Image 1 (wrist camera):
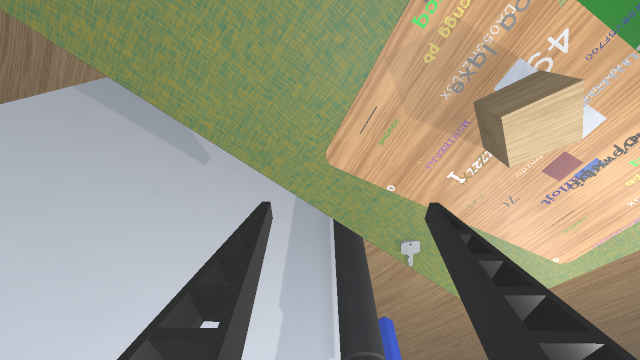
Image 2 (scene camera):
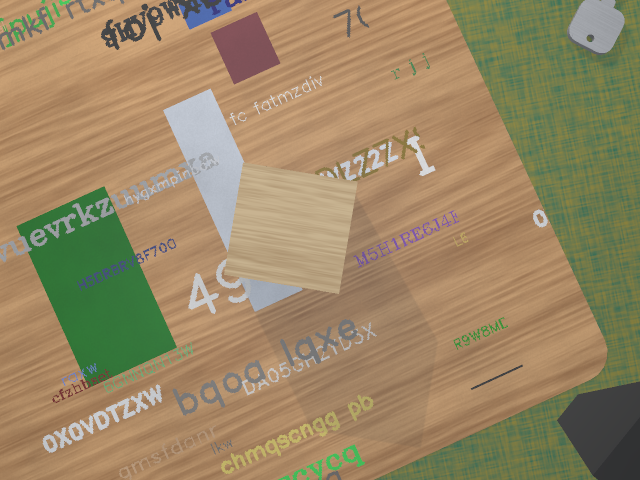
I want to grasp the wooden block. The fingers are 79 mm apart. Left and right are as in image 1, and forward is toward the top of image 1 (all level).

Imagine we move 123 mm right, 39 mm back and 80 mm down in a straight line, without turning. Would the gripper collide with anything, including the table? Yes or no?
No
